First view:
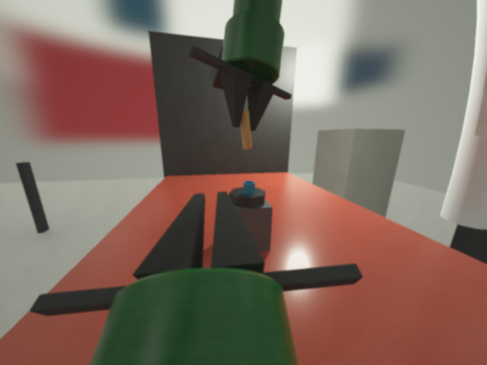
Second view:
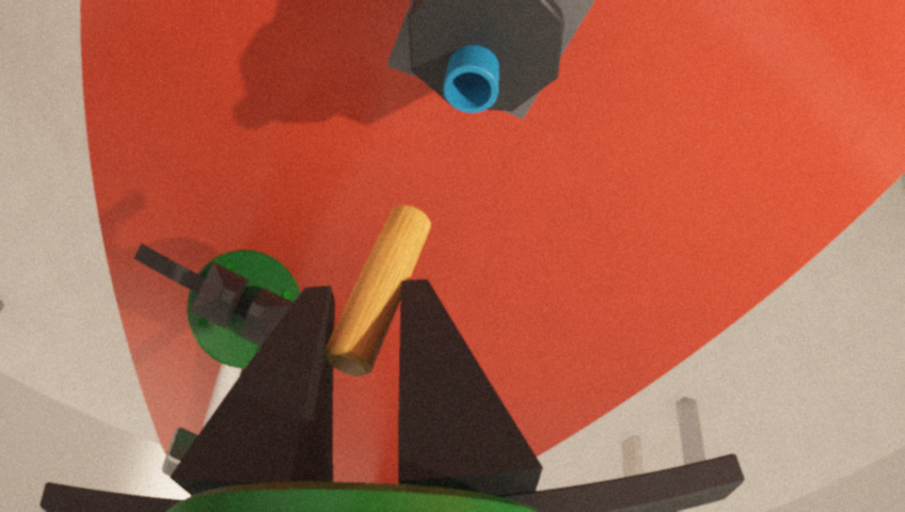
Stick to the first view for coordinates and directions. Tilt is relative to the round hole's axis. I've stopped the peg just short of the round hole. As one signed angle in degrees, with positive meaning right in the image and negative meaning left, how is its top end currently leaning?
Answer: -6°
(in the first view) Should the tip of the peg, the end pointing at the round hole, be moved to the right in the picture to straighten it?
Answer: No
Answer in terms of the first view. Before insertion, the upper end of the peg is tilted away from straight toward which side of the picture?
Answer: Left
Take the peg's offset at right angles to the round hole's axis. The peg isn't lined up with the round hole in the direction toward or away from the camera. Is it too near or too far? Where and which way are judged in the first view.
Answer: Too near
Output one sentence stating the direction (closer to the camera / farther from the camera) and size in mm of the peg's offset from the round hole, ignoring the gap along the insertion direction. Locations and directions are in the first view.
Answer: The peg is 15.9 mm closer to the camera.
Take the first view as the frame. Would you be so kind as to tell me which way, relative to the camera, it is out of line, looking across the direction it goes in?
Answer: Toward the camera
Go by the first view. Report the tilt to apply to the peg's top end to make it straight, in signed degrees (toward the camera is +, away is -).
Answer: -9°
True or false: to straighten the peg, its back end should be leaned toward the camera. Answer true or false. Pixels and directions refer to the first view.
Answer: false
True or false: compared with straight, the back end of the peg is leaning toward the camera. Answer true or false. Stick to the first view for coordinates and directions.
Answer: true
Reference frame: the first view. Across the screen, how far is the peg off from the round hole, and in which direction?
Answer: 2.6 mm to the left
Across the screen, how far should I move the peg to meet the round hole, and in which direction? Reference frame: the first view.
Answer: 2.6 mm to the right
